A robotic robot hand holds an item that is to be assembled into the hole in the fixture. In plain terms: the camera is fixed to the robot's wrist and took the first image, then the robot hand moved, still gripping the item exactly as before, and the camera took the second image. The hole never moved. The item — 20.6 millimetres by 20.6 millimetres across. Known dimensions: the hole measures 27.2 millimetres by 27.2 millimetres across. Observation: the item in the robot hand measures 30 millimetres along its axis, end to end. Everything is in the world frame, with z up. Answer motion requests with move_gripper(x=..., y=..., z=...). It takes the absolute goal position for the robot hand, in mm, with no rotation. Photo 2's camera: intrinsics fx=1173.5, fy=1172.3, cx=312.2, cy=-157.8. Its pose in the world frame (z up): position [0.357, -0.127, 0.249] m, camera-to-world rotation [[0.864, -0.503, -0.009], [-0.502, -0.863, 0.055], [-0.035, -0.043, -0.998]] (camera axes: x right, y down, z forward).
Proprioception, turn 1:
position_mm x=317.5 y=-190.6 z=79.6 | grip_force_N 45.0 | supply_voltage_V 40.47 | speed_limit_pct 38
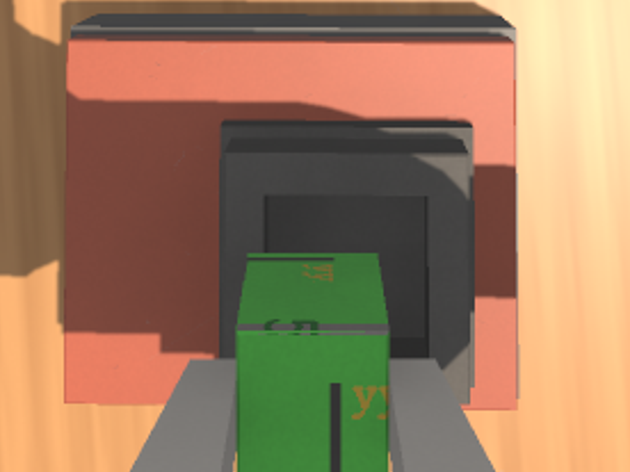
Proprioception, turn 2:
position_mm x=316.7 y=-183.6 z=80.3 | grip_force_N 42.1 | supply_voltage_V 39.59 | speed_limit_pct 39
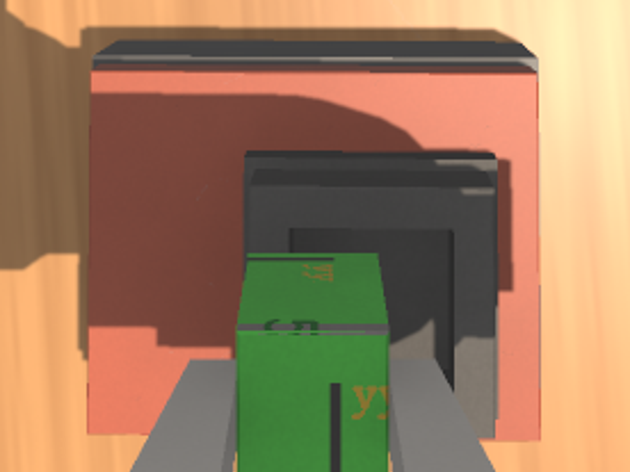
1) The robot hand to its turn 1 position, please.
move_gripper(x=317.5, y=-190.6, z=79.6)
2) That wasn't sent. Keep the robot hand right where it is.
move_gripper(x=316.7, y=-183.6, z=80.3)
